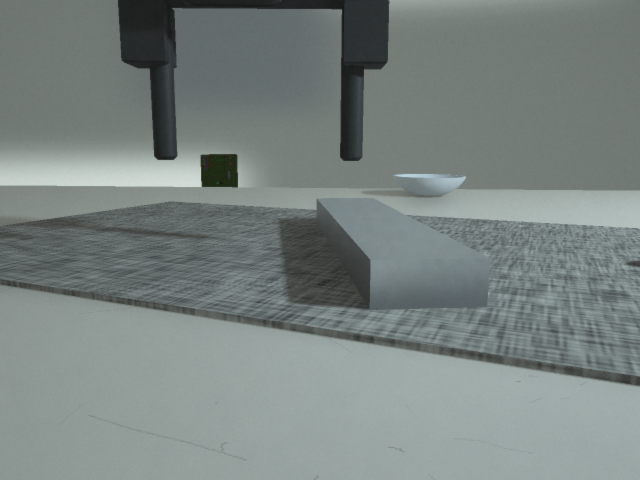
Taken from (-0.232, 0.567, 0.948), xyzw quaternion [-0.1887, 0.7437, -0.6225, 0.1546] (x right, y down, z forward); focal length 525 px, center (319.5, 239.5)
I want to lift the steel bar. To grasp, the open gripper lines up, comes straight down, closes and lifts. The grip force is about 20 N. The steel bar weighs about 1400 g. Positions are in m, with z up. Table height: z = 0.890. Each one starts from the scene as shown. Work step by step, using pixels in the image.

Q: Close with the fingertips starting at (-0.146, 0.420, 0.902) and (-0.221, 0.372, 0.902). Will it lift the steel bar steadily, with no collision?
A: Open fingertips: (302, 284) and (558, 280)
Their height above the table: 0.012 m
Way in: clear.
Between the pads: nothing. They close 0.004 m to the side of it.
Answer: No

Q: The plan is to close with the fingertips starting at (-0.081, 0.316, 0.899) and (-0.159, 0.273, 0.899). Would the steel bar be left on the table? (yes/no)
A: Open fingertips: (295, 233) and (452, 234)
Their height above the table: 0.009 m
Way in: clear.
The fingers overlap it by 0.009 m from their tips.
Width at the pads: 0.043 m
Once gripped, the pads press on it about 5° from head-on.
Weight: about 1400 g
Center of mass: (371, 233), 0.001 m horizontally from the middle of where it's gripped
The pads can hold that.
Answer: no

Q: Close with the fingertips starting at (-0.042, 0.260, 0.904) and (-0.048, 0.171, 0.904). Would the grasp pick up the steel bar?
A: Open fingertips: (288, 209) and (350, 199)
Their height above the table: 0.014 m
Way in: clear.
The fingers overlap it by 0.004 m from their tips.
They meet a corner or a slope.
That's too steep for friction to hold.
Answer: No.

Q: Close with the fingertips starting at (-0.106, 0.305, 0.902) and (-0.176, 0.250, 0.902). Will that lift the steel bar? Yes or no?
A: Open fingertips: (342, 229) and (490, 225)
Their height above the table: 0.012 m
Way in: a finger hits the steel bar at (333, 217).
Answer: No

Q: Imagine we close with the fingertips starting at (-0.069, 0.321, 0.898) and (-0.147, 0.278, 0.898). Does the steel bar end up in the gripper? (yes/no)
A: Open fingertips: (272, 234) and (429, 234)
Their height above the table: 0.008 m
Way in: clear.
The fingers overlap it by 0.010 m from their tips.
Width at the pads: 0.043 m
Once gripped, the pads press on it about 5° from head-on.
Weight: about 1400 g
Center of mass: (371, 233), 0.001 m horizontally from the middle of where it's gripped
The pads can hold that.
Answer: yes

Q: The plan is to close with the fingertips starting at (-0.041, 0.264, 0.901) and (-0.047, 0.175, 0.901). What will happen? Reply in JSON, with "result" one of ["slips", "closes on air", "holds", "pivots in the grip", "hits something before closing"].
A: Open fingertips: (283, 215) and (347, 204)
Their height above the table: 0.011 m
Way in: clear.
The fingers overlap it by 0.008 m from their tips.
They meet a corner or a slope.
That's too steep for friction to hold.
Answer: {"result": "slips"}

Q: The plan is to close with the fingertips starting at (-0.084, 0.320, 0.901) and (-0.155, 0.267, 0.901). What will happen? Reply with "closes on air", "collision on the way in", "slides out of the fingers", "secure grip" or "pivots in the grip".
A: Open fingertips: (294, 230) and (447, 228)
Their height above the table: 0.011 m
Way in: clear.
The fingers overlap it by 0.007 m from their tips.
Width at the pads: 0.043 m
Once gripped, the pads press on it head-on.
Weight: about 1400 g
Center of mass: (371, 233), 0.001 m horizontally from the middle of where it's gripped
The pads can hold that.
Answer: secure grip
